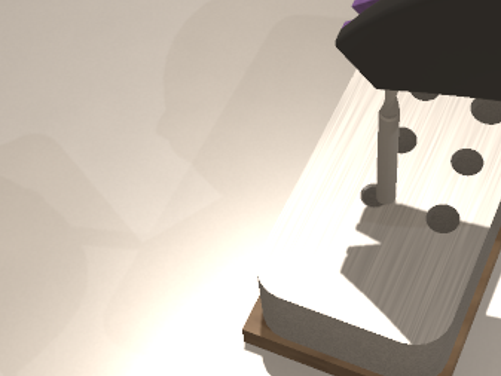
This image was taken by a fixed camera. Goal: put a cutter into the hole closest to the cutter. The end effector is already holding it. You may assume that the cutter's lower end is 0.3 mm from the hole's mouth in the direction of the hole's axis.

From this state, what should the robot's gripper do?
Tilt the cutter's upper end 5° closer to the camera, pivoting on its bottom. Move the cutter 2.5 mm left and 0.8 mm farther from the camera. Then slide it straight in.
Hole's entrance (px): [374, 195]
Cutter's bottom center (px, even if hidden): [385, 197]
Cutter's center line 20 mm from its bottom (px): [388, 140]
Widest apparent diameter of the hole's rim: 24 px
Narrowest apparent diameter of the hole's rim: 20 px
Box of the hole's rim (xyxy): [362, 185, 386, 205]
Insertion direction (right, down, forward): [-0.02, 0.61, 0.79]
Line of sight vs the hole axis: 32°
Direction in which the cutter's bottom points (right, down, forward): [-0.03, 0.68, 0.74]
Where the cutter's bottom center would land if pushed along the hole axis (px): [385, 198]
